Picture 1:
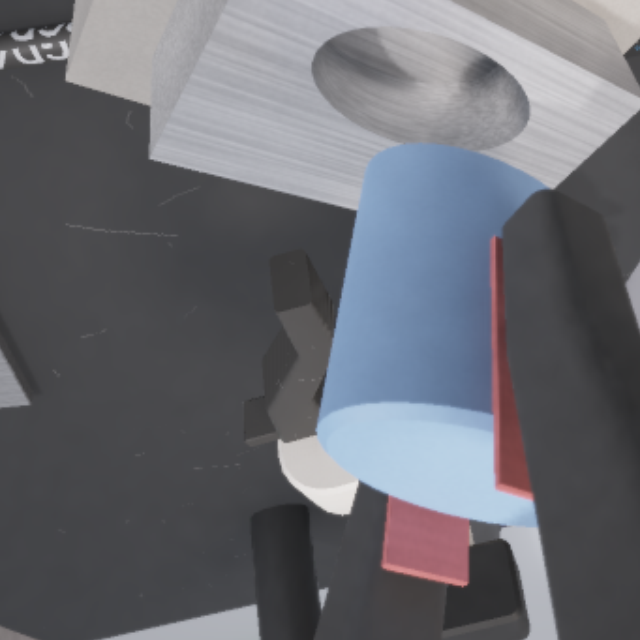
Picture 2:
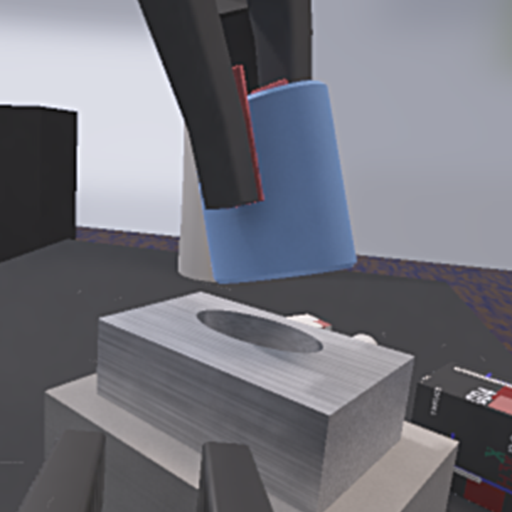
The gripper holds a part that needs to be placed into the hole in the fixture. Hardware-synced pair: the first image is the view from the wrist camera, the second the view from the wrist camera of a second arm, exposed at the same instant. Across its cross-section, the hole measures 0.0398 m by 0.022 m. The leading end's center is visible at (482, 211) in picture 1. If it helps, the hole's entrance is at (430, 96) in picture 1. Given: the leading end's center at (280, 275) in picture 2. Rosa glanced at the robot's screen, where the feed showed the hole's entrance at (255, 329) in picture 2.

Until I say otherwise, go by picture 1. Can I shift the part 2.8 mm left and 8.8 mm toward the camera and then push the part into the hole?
No. Swing the part's tail end 11° right and 14° away from the camera, pivoting on its leading end. Roll it 4° clockwise, as seen from its tail end. Then make that move, and guide it straight in.
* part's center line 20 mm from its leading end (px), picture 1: (482, 309)
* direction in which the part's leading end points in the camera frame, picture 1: [0.00, -0.71, 0.70]
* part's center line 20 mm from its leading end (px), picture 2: (268, 199)
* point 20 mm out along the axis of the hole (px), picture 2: (262, 260)
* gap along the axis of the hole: 18.1 mm
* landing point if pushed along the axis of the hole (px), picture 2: (273, 341)
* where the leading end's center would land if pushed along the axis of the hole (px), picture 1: (457, 128)

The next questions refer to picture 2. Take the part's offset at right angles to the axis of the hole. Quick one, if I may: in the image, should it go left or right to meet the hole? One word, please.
left

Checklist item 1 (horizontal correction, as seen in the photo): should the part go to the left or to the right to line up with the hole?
Left
